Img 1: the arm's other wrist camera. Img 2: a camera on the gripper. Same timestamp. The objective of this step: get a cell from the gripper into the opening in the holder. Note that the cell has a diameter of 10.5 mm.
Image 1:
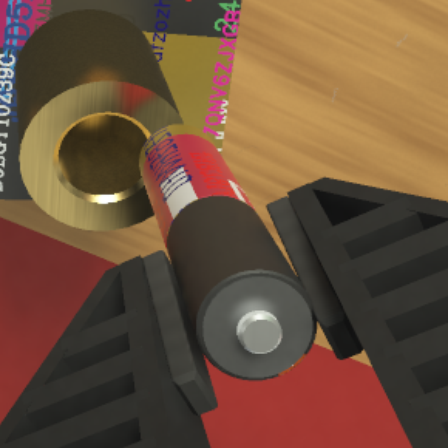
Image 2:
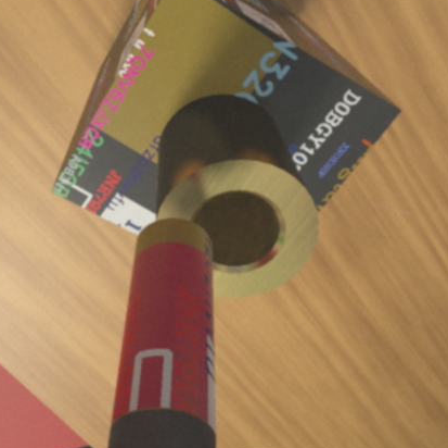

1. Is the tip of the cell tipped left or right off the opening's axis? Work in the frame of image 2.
right
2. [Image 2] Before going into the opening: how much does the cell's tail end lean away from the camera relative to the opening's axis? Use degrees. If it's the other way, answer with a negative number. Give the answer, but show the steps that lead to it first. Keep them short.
Tip at (174, 244)
20 mm back along its center line: (166, 379)
If it were straight, that would be at (176, 356)
The difference has a component of 25.4 px away from the camera
At about 7.15 px/mm, that's 25.4 / 7.15 = 3.6 mm
Its tail end leans asin(3.6 / 20) = 10° that way, so its tip points toward the camera
Answer: 10
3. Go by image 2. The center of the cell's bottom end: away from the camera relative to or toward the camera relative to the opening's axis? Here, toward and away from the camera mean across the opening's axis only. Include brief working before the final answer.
Image 2: tip at (174, 244), opening at (236, 233)
Image 1: tip at (178, 160), opening at (104, 158)
Let g be the gap along the axis, d the offset away from image 2's camera, and s the offset to the right in image 2
s ≈ -9.0 mm
In image 2 it looks 0.0 mm out along the axis: 0.56 g + 0.82 d + 0.08 s = 0.0
In image 1 it looks 2.3 mm out along the axis: 0.51 g - 0.8 d + 0.33 s = 2.3
Solving: g = 5.7 mm, d = -3.0 mm
Answer: toward
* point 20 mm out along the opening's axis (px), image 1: (123, 241)
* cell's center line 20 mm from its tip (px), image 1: (205, 219)
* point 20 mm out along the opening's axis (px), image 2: (256, 331)
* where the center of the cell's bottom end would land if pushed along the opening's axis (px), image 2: (173, 222)
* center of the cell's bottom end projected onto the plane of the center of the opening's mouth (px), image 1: (170, 140)
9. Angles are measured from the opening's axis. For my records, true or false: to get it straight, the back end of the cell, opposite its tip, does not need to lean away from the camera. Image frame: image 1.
False
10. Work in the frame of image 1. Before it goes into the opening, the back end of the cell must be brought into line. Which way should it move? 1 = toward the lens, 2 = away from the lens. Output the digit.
2
